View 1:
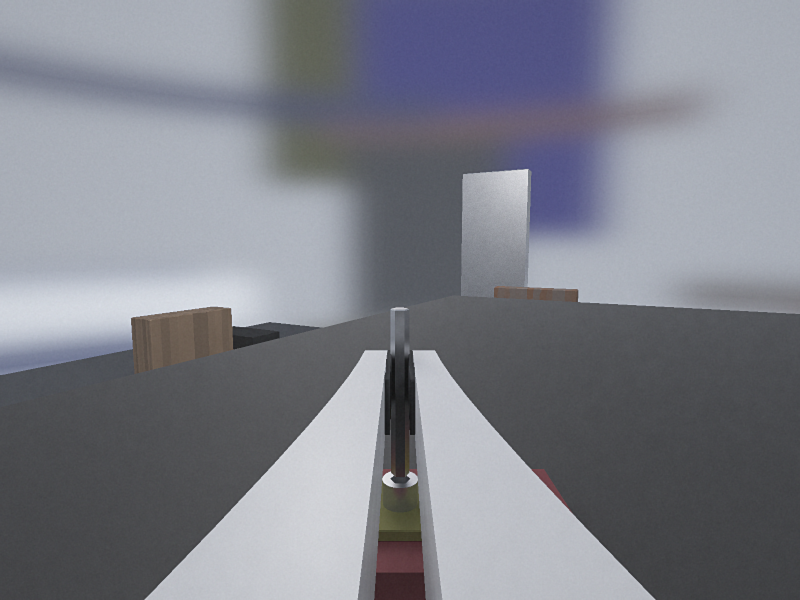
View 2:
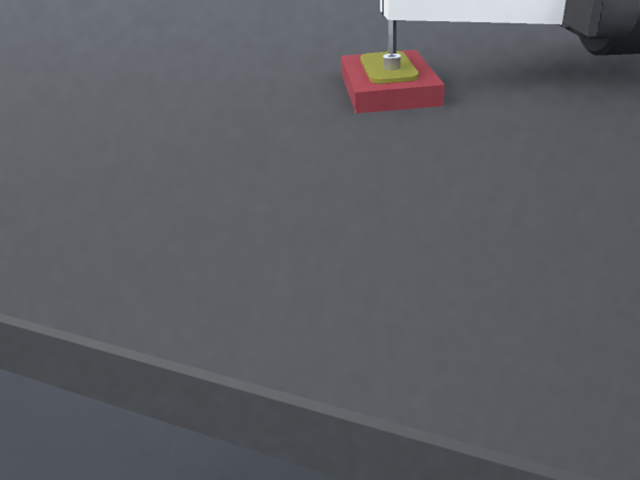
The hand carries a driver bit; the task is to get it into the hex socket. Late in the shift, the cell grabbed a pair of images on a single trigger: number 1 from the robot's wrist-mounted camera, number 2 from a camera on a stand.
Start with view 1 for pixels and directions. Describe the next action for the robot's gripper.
It's lined up and straight, so guide it straight in.
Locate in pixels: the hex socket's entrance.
(400, 478)
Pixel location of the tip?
(400, 474)
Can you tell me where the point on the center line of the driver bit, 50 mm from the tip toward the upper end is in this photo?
(399, 316)
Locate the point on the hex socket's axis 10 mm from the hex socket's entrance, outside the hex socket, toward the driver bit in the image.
(400, 448)
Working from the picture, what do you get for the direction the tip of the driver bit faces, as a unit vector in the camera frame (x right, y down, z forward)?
[0.00, 0.99, 0.12]
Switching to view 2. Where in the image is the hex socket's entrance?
(392, 55)
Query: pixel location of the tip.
(392, 53)
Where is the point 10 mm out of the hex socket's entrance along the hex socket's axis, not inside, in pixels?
(391, 40)
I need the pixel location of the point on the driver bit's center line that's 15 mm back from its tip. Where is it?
(392, 29)
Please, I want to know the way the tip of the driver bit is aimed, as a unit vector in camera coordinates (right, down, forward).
[0.06, 0.86, 0.50]
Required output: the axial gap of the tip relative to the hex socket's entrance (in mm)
1.6 mm
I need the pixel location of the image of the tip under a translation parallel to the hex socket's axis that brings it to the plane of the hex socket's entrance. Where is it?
(392, 55)
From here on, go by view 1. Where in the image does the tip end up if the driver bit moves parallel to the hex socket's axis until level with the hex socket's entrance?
(400, 479)
